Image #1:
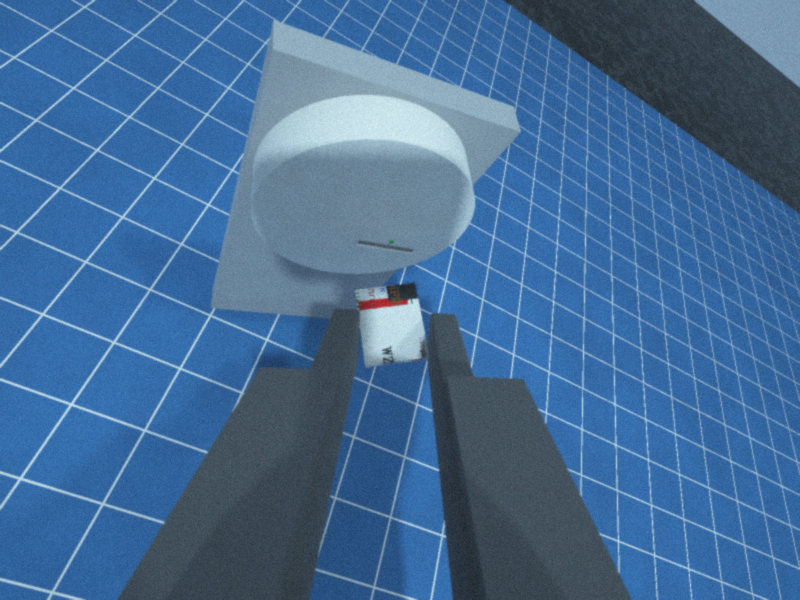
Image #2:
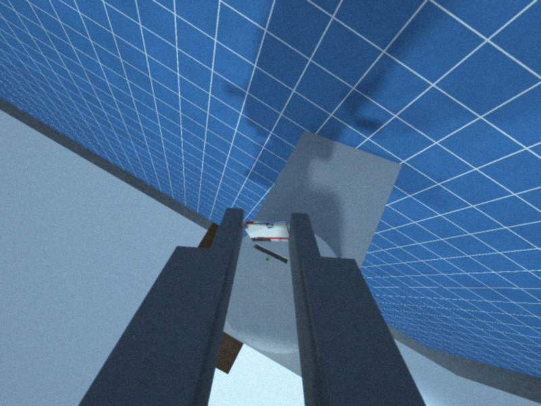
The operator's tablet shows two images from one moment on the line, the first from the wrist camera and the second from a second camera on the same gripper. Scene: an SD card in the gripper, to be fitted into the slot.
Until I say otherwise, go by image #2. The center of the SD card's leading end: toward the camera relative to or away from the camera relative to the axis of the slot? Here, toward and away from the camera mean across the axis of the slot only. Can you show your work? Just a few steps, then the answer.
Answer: Image #2: leading end at (271, 239), slot at (270, 253)
Image #1: leading end at (385, 287), slot at (386, 247)
Let g be the gap along the axis, d the offset away from image #2's camera, and s the offset to the right in image #2
s ≈ 3.2 mm
In image #2 it looks 7.6 mm out along the axis: 0.28 g + 0.96 d - 0.03 s = 7.6
In image #1 it looks 15.7 mm out along the axis: 0.85 g + 0.51 d + 0.14 s = 15.7
Solving: g = 15.9 mm, d = 3.4 mm
Final answer: Away
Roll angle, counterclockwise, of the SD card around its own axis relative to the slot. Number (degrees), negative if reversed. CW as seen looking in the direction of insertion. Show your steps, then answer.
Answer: Across its leading end, its midline runs from (253, 239) to (291, 240)
Matched to the slot, that would run from (255, 232) to (289, 247)
So it's rolled about 24° counterclockwise
Final answer: 24
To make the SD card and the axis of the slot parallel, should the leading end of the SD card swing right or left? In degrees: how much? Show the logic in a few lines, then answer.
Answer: Leading end at (271, 239)
30 mm back along its center line: (264, 224)
If it were straight, that would be at (267, 222)
The difference has a component of 3.6 px left
At about 1.86 px/mm, that's 3.6 / 1.86 = 1.9 mm
Its rear end leans asin(1.9 / 30) = 4° that way, so its leading end points right
Final answer: 4° left
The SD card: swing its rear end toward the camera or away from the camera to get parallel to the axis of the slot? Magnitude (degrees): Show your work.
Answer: If it were straight, the SD card would be seen about 19° from end-on
It's seen about 18° from end-on
Its rear end leans 19 - 18 = 1° toward the camera, so its leading end points away from the camera
Final answer: 1° away
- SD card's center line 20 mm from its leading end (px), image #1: (392, 332)
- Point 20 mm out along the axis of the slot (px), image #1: (391, 291)
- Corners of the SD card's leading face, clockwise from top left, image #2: (253, 237), (291, 238), (291, 241), (253, 241)
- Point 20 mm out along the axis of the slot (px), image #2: (267, 244)
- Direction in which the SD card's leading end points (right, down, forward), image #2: [0.14, 0.39, 0.91]
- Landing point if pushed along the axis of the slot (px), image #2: (273, 247)
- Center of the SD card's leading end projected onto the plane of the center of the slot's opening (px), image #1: (382, 253)
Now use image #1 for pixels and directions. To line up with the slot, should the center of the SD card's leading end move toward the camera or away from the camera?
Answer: Toward
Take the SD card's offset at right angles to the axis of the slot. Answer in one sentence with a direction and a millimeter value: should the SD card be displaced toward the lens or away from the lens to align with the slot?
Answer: It should be displaced 4.1 mm toward the lens.
